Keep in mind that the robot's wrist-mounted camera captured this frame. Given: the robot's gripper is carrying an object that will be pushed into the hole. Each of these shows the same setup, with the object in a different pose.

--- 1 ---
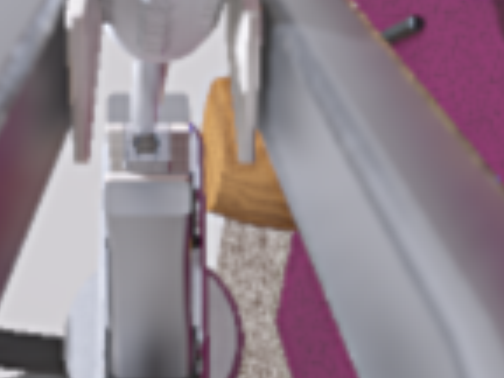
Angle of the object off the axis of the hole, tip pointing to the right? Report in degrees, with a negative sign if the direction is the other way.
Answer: -2

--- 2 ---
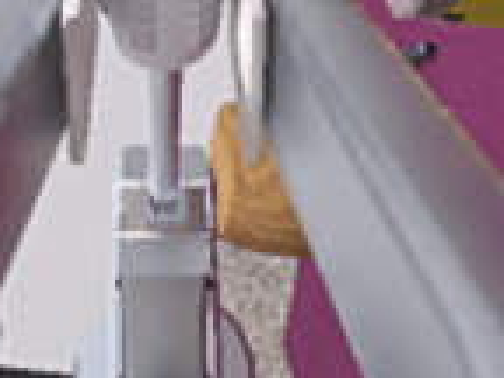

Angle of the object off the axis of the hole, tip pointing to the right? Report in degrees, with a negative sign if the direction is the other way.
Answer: 0

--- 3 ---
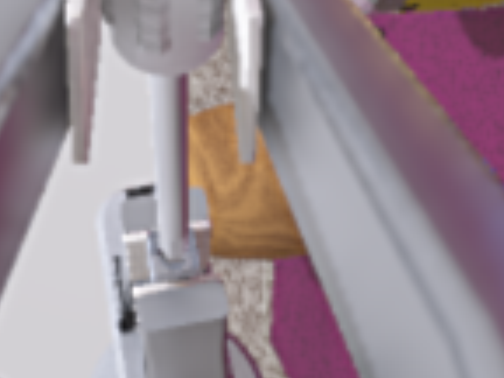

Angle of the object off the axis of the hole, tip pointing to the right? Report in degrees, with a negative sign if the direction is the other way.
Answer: 1

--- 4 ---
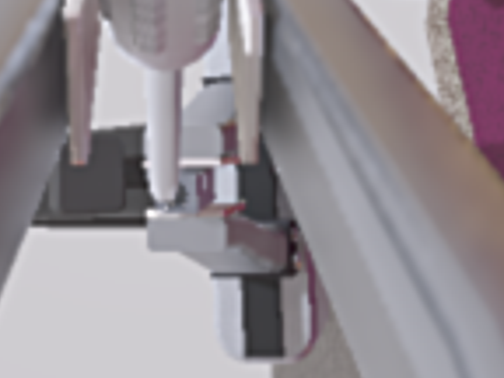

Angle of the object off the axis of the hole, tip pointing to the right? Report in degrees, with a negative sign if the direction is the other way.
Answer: -12

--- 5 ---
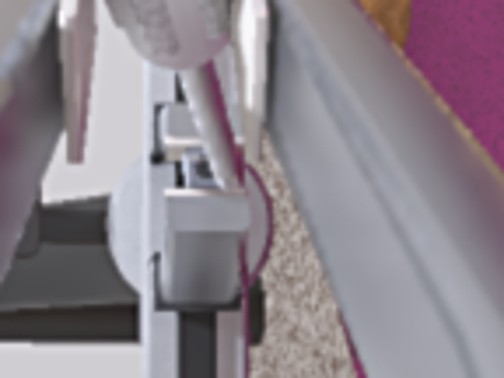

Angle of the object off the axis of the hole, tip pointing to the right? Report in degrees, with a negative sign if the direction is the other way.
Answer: 8

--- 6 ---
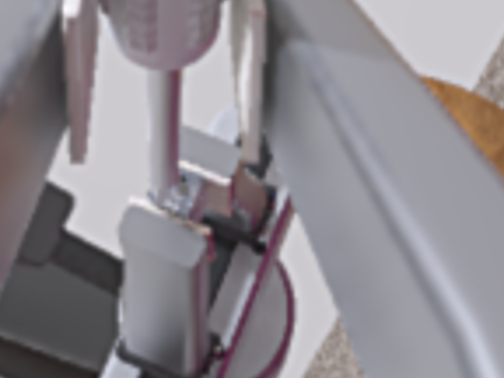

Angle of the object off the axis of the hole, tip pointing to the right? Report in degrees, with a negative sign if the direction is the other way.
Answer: -6
